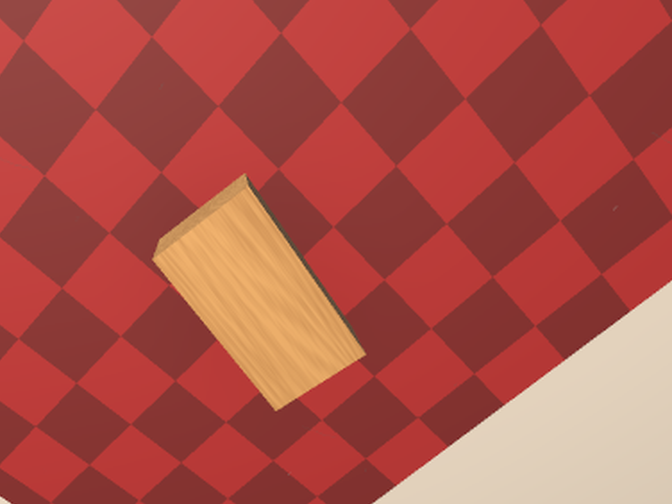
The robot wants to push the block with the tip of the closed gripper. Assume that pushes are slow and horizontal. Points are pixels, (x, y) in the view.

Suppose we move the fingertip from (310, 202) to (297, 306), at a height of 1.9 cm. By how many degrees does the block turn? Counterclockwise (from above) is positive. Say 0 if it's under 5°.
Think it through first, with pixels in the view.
In the view, it goes mostly down.
The center of mass is at (261, 295).
The push's line passes right of the center of mass.
Pushing down, right of the center of mass, turns it clockwise.
Answer: -19
